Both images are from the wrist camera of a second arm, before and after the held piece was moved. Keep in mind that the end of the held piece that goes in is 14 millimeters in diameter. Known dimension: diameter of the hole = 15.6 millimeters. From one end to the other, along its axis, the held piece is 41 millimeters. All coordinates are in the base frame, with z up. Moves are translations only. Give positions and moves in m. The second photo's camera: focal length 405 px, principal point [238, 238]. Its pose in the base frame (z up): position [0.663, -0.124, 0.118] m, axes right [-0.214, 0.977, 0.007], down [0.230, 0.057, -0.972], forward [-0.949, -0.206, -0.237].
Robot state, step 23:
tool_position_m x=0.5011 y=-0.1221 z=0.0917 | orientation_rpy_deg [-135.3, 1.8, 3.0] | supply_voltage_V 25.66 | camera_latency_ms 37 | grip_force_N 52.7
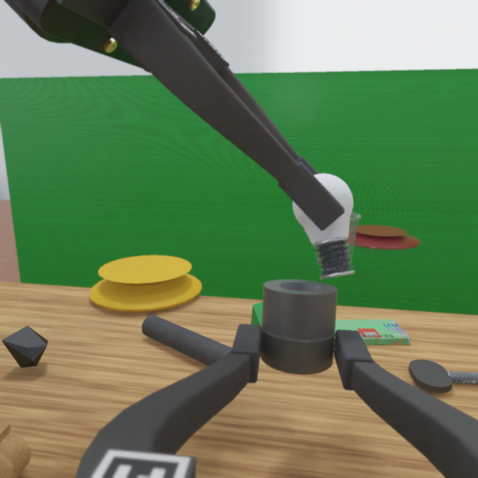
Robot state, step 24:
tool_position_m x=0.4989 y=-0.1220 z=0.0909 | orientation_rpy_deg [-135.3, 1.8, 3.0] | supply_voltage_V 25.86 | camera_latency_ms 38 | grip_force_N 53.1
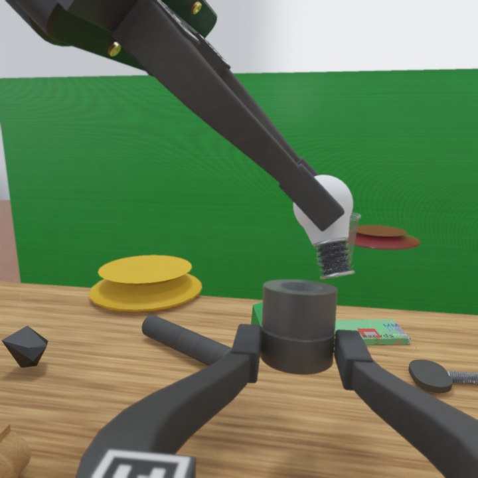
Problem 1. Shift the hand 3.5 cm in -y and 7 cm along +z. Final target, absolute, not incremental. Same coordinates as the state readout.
x=0.4989 y=-0.1570 z=0.1609
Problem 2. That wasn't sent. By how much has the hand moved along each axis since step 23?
x=-0.0022 y=0.0001 z=-0.0008
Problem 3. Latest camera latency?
38 ms
